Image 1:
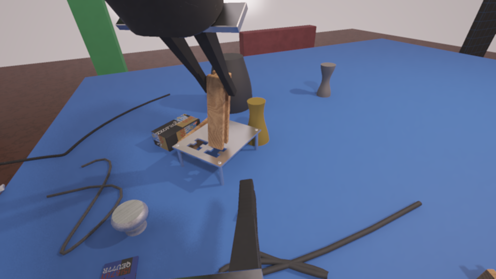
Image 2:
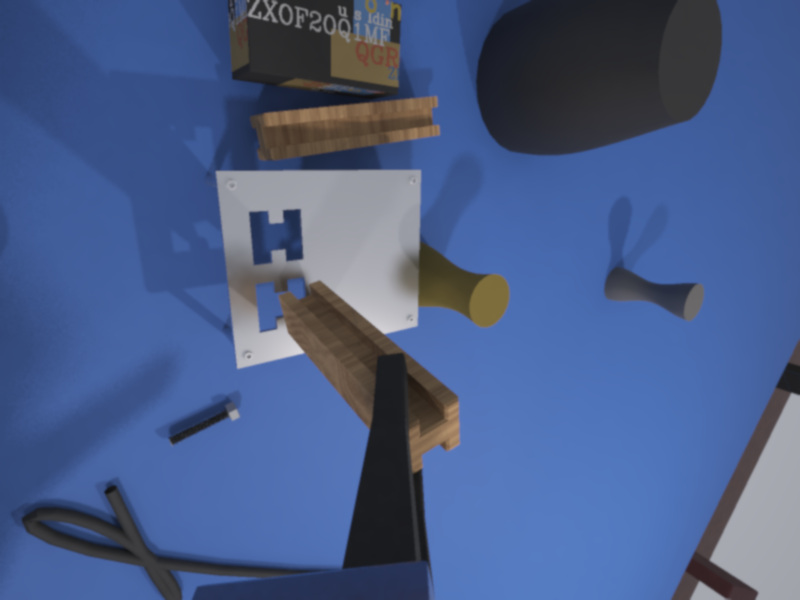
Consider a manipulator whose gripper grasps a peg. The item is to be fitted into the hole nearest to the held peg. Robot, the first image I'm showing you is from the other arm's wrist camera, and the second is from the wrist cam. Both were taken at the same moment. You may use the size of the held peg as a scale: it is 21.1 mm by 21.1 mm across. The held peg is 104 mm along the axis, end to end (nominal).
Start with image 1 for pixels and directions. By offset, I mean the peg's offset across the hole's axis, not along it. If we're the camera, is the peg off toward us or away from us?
away from us
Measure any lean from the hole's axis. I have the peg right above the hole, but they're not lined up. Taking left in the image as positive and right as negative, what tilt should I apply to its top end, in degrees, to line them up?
6°
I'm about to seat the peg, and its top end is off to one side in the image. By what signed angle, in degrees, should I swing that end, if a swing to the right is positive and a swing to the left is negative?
-6°
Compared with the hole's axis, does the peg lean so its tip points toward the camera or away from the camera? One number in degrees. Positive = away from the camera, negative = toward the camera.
6
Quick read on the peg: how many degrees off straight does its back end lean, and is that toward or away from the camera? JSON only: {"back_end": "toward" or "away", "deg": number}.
{"back_end": "toward", "deg": 6}
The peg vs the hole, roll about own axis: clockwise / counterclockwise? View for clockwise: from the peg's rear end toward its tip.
Counterclockwise
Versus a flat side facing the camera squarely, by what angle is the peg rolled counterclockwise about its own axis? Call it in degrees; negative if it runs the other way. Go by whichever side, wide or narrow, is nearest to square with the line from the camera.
-26
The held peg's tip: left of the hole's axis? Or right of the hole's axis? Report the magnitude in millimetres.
Right, 5.6 mm
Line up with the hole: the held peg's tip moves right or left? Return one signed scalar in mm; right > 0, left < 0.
-5.6
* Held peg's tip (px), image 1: x=218, y=144
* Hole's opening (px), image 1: x=215, y=150
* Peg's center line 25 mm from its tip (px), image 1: x=218, y=129
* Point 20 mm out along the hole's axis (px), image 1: x=213, y=138
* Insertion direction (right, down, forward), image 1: [0.03, 0.83, 0.56]
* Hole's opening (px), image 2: x=282, y=304
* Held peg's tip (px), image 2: x=303, y=305
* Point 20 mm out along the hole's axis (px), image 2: x=298, y=316
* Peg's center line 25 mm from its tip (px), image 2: x=325, y=328
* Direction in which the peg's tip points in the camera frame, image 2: [-0.55, -0.39, 0.74]
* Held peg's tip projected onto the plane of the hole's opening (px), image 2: x=298, y=302
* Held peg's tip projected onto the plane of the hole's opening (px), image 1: x=219, y=147
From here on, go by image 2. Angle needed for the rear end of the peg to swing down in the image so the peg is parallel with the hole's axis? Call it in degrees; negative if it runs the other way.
-8
